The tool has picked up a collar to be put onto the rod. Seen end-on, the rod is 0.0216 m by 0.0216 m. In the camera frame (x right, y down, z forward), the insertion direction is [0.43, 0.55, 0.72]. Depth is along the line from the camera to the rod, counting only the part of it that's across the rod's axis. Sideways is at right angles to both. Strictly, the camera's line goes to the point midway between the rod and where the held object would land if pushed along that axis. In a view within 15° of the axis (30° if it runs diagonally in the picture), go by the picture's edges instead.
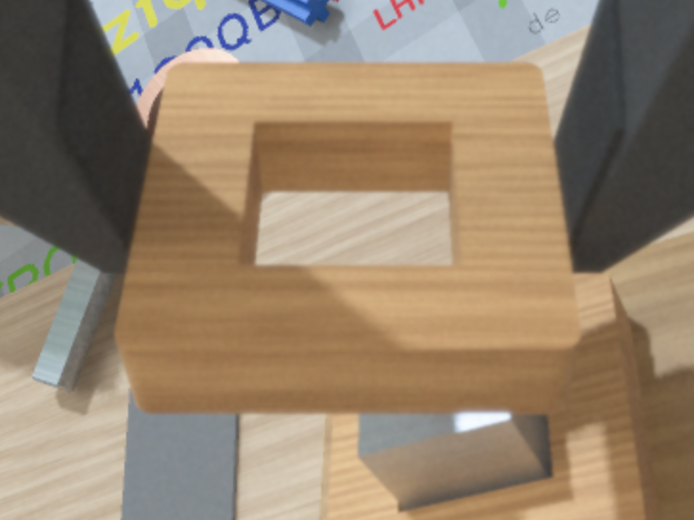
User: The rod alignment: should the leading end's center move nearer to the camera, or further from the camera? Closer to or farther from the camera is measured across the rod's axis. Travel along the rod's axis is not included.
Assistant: Further
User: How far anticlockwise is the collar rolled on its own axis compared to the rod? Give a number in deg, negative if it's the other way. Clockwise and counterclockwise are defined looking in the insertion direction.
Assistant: +1
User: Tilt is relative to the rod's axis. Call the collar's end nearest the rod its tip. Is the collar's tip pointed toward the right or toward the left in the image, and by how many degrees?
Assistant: Toward the left, 23°
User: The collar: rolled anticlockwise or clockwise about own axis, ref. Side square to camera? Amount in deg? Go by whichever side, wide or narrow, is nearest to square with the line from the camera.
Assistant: 2° clockwise
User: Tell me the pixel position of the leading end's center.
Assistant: (353, 258)
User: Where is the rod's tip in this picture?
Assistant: (430, 372)
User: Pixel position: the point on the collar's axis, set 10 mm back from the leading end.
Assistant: (351, 195)
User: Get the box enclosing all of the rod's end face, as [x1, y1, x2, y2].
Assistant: [357, 290, 509, 456]
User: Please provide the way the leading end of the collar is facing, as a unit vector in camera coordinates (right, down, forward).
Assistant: [0.00, 0.61, 0.79]
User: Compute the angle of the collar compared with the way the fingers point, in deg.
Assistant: 23
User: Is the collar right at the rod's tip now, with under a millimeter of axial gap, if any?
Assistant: No
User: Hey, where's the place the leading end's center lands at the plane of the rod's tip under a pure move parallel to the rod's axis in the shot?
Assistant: (436, 372)
